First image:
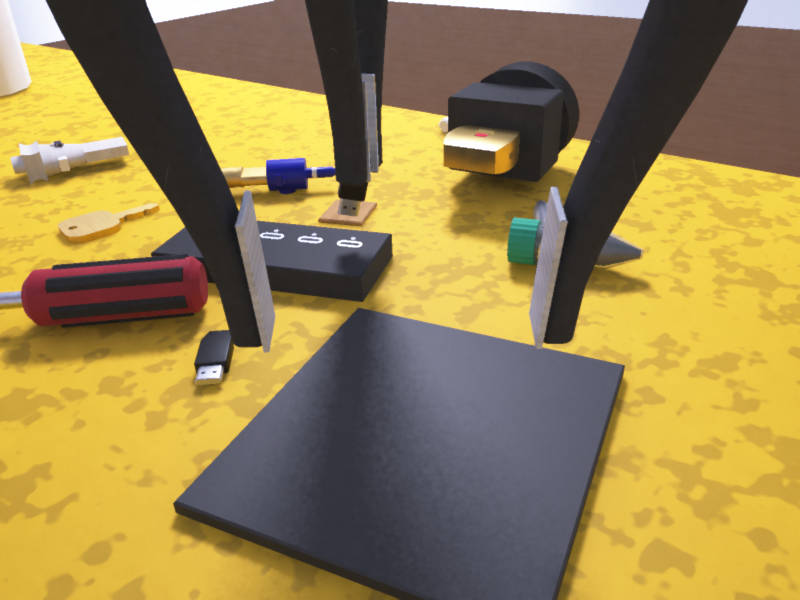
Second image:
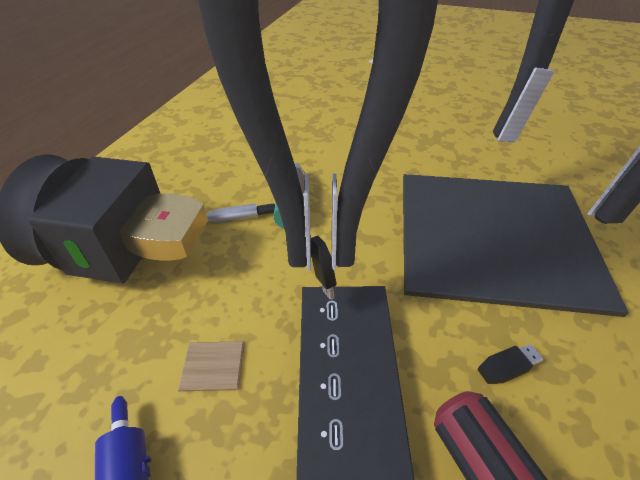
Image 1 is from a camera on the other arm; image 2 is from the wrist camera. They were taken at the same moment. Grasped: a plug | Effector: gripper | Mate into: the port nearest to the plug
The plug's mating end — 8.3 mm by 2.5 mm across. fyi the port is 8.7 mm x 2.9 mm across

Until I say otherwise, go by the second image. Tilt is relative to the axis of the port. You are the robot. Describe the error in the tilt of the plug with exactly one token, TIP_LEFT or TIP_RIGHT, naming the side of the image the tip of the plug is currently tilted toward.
TIP_RIGHT
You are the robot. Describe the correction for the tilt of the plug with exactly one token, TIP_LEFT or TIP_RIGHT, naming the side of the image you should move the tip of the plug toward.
TIP_LEFT
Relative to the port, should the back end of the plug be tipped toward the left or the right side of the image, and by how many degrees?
Toward the right side, 9 degrees
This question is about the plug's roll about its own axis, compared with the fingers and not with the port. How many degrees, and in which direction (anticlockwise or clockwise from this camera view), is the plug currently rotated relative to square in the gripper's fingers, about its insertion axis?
25°, anticlockwise
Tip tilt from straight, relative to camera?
12° toward the camera.
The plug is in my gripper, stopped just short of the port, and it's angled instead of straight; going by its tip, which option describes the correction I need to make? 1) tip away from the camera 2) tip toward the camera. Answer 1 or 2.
1
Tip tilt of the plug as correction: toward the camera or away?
As correction, the tip should be tilted 12° away from the camera.
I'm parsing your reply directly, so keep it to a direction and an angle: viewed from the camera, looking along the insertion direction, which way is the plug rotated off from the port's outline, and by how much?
counterclockwise 26°
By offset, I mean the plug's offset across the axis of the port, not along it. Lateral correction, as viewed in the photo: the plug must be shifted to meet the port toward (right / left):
Right
